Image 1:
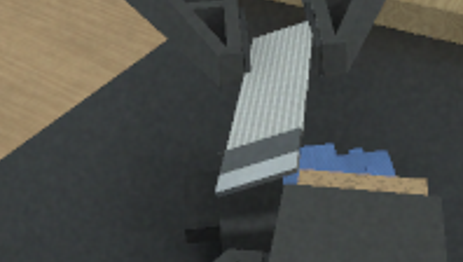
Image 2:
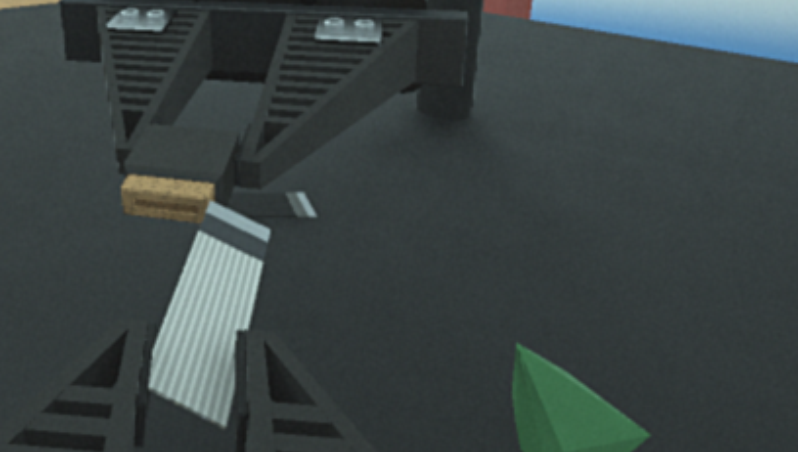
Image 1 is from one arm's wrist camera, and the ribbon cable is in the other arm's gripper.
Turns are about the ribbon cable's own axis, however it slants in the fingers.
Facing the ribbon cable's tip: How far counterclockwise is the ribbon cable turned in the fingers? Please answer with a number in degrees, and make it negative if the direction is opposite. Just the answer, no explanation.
+19
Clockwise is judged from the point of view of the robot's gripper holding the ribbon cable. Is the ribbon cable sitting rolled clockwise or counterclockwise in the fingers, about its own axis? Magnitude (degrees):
19° clockwise
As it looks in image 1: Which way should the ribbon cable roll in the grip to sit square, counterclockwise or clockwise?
Clockwise
